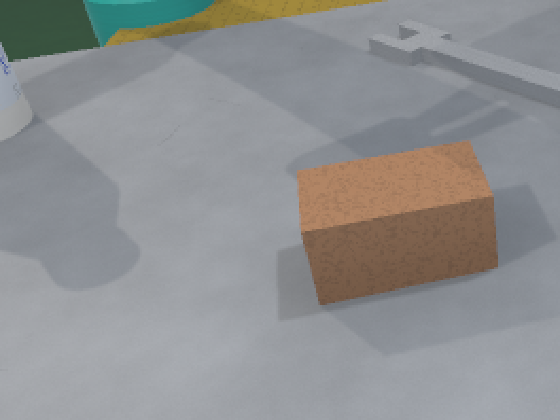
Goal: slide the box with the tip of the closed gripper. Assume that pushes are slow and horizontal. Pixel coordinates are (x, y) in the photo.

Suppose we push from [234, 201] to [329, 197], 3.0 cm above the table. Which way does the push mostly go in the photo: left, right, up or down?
right

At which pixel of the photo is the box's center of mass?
[398, 219]

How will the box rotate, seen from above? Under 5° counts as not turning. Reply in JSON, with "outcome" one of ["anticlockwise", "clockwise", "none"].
{"outcome": "none"}
